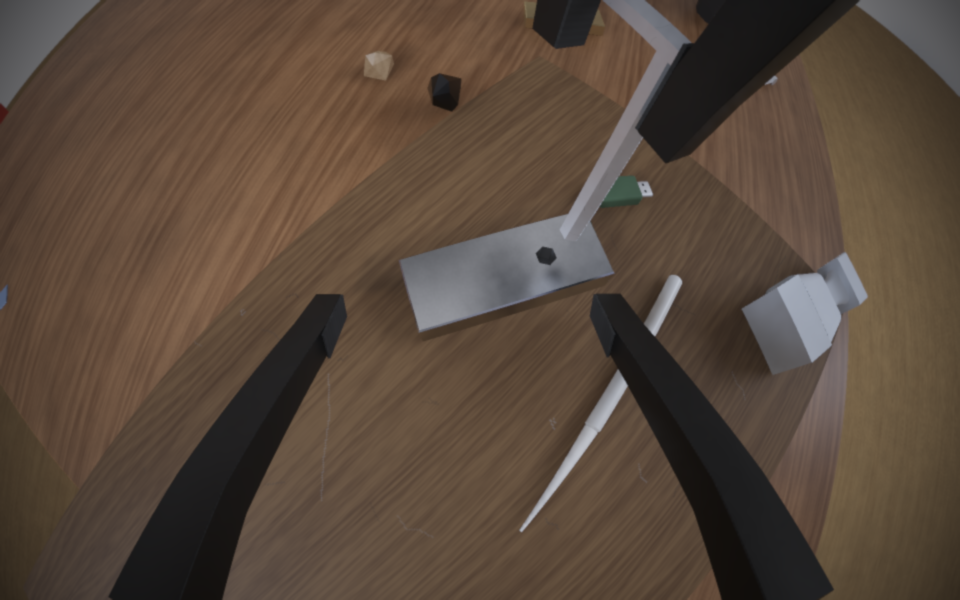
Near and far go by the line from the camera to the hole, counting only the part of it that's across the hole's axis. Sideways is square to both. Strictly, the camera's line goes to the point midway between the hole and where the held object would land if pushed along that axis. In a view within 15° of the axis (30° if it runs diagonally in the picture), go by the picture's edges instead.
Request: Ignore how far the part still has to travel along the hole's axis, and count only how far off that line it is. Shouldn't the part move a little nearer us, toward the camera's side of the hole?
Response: Yes

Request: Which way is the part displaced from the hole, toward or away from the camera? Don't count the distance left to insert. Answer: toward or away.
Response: away

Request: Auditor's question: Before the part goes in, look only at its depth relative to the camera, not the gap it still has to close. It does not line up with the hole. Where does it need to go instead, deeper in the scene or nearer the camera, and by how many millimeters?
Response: Nearer the camera, 2.5 mm

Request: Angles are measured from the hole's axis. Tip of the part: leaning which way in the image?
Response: Left

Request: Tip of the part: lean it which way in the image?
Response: Right

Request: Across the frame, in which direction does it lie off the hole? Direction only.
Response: right

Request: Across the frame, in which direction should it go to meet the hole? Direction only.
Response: left

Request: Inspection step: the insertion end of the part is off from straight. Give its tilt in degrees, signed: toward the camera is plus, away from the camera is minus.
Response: 5°

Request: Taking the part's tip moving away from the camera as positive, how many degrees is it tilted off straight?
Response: -5°

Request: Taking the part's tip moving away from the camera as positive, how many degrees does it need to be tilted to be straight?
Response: 5°
